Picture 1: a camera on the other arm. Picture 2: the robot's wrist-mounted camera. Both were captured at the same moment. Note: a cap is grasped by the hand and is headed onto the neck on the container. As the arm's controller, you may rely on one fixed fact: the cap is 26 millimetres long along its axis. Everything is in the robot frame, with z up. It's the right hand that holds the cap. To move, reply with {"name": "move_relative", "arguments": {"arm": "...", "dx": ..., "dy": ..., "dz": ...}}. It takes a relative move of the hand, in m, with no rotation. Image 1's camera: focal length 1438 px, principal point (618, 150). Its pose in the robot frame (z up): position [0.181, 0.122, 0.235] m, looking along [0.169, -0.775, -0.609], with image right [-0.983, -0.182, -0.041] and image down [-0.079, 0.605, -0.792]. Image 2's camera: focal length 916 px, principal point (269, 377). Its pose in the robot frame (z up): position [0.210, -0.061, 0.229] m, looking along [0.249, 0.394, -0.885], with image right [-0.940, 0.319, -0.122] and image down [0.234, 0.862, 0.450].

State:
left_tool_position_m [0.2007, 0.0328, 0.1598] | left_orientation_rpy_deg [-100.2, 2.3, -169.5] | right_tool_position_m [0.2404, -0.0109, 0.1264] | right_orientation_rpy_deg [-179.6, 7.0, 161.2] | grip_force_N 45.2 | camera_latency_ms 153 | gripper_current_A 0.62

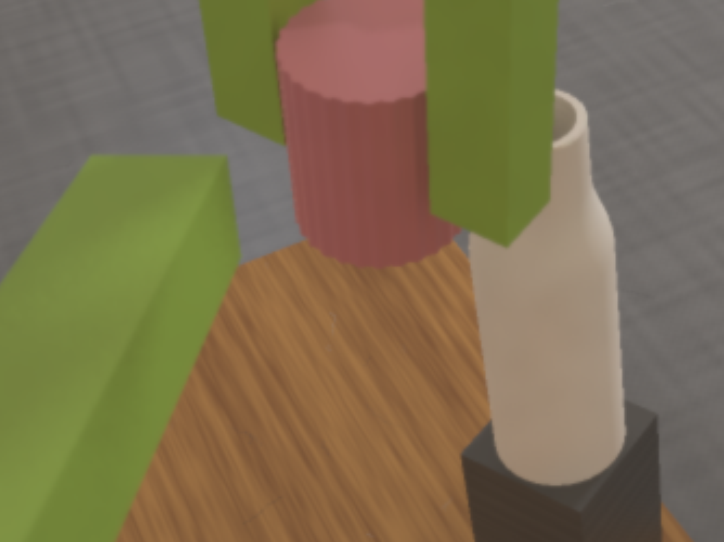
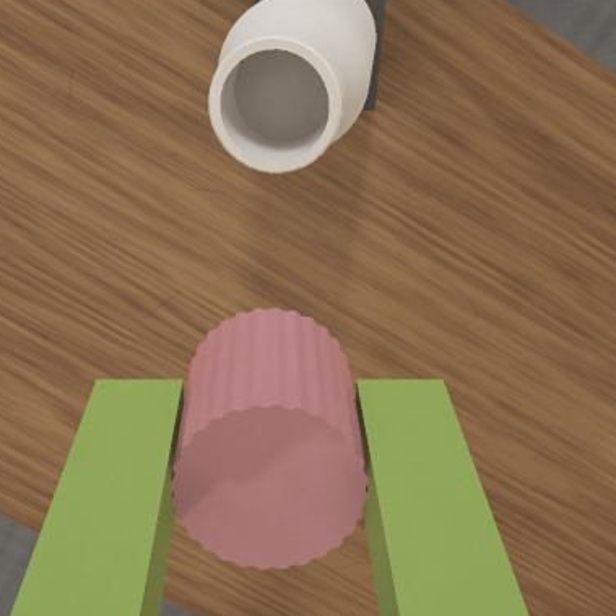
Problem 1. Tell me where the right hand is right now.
[0.2404, -0.0109, 0.1264]
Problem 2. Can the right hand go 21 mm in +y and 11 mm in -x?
{"name": "move_relative", "arguments": {"arm": "right", "dx": -0.0110, "dy": 0.0210, "dz": 0.0000}}
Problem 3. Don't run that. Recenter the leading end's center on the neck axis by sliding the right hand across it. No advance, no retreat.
{"name": "move_relative", "arguments": {"arm": "right", "dx": -0.0107, "dy": -0.0332, "dz": 0.0000}}
